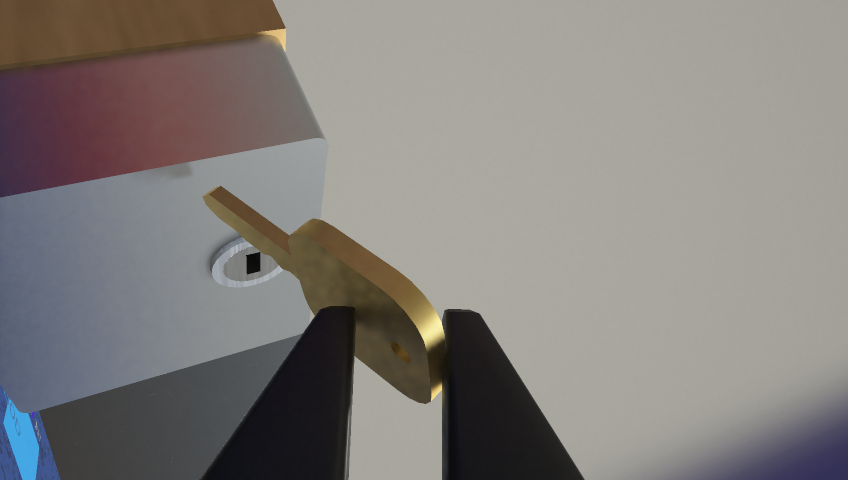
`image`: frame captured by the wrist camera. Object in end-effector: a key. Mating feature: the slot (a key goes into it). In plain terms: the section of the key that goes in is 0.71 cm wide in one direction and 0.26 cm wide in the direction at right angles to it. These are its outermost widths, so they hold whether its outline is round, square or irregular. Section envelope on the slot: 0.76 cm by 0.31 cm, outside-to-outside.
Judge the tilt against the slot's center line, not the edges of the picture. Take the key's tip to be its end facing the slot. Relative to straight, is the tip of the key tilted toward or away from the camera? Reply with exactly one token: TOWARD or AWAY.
AWAY

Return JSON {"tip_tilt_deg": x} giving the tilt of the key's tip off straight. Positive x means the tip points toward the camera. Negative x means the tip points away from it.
{"tip_tilt_deg": -10}

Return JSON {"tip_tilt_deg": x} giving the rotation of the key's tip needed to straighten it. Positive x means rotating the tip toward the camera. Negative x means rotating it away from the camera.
{"tip_tilt_deg": 10}

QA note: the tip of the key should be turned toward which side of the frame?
Right

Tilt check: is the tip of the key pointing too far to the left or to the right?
left

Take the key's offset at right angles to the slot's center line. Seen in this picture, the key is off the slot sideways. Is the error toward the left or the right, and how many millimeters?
Toward the left, 3.5 mm

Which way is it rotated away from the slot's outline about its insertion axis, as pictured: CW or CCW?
CCW

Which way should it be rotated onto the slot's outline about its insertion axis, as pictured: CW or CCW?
CW

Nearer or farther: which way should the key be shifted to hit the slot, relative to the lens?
Farther
